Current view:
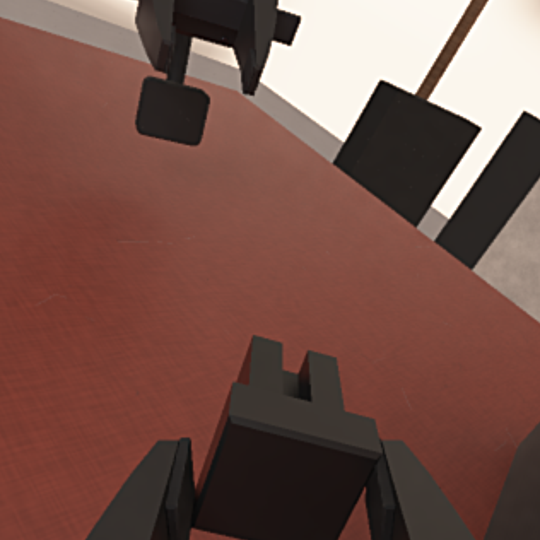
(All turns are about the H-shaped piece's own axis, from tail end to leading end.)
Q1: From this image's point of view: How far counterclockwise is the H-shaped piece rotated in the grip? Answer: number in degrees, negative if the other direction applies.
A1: -18
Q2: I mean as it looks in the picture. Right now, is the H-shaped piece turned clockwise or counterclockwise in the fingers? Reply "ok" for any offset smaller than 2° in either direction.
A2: clockwise
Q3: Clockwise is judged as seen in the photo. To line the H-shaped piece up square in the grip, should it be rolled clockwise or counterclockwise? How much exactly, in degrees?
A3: 18° counterclockwise
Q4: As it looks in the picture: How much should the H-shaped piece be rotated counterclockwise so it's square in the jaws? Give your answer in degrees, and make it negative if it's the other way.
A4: 18
